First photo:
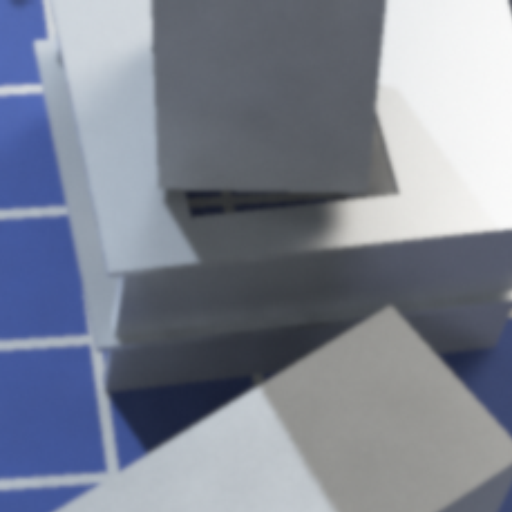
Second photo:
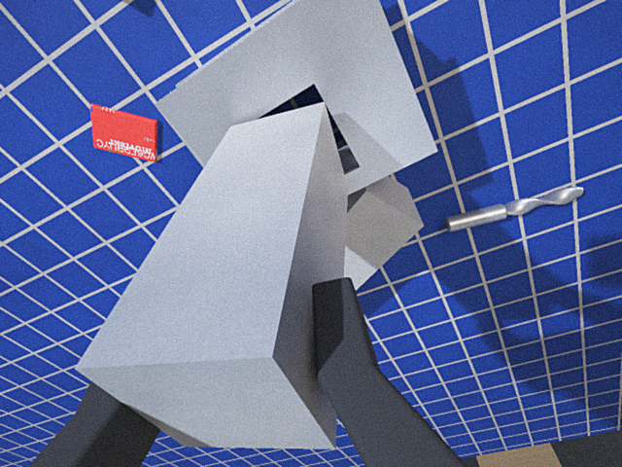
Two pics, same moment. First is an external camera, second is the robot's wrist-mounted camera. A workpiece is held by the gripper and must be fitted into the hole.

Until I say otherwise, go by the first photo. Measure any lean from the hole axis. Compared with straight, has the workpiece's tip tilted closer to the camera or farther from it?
Farther from the camera.

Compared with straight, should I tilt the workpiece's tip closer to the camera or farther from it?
Closer to the camera.

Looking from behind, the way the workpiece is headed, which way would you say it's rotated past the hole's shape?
Clockwise.

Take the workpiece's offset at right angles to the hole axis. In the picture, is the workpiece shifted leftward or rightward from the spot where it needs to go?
It's shifted leftward.

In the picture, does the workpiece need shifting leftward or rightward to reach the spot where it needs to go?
It needs shifting rightward.

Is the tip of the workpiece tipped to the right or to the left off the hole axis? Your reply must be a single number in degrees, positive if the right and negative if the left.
+7

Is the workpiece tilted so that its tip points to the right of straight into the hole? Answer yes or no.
yes
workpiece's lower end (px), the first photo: (266, 105)
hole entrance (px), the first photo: (273, 119)
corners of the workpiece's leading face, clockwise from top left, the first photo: (169, 21), (371, 23), (367, 193), (157, 188)
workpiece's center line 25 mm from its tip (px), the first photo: (268, 15)
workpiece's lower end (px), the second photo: (292, 158)
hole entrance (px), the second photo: (297, 151)
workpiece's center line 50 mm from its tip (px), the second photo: (265, 248)
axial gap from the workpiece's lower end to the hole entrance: 4.2 mm
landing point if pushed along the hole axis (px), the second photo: (292, 153)
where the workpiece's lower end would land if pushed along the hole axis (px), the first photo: (262, 120)
